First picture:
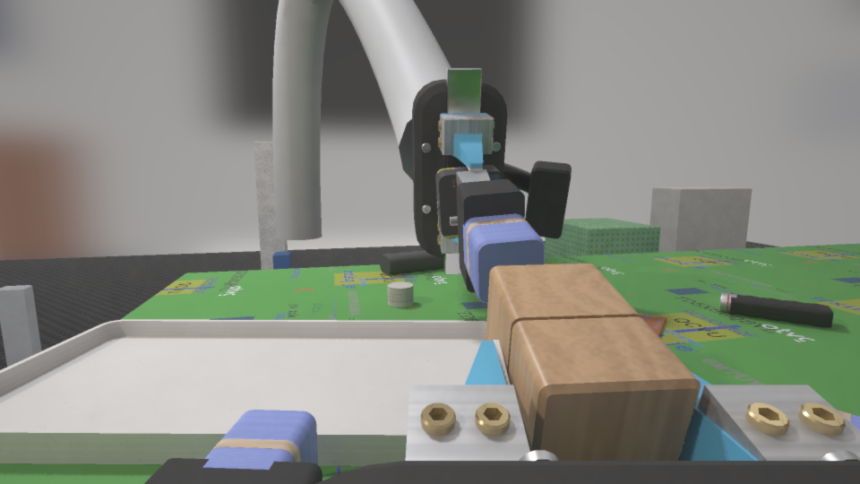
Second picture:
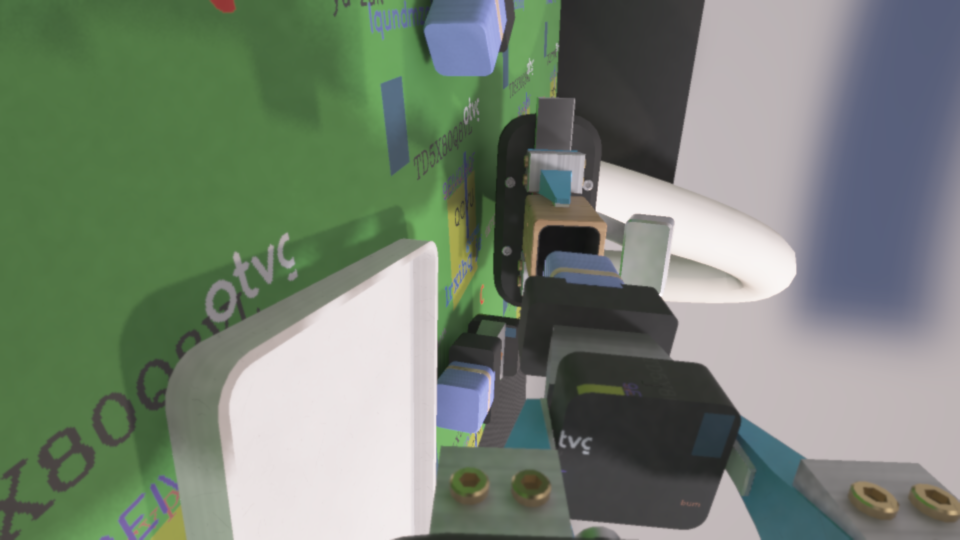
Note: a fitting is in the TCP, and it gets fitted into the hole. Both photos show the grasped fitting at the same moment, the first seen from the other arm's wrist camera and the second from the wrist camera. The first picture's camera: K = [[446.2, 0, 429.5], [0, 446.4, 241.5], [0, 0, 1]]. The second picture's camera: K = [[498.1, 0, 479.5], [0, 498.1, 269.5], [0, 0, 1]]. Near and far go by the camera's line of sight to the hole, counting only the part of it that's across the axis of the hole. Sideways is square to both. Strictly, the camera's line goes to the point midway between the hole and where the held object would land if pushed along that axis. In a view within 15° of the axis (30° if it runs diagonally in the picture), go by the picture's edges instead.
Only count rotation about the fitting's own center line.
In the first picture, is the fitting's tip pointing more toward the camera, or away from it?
toward
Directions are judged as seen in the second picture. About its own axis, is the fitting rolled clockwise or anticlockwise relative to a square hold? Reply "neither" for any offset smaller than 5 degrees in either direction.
neither
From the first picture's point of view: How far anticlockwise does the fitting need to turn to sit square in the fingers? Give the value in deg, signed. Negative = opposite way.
-4
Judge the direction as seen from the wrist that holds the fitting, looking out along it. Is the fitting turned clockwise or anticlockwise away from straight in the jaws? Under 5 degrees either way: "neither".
neither
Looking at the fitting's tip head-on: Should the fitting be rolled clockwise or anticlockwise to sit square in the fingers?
clockwise
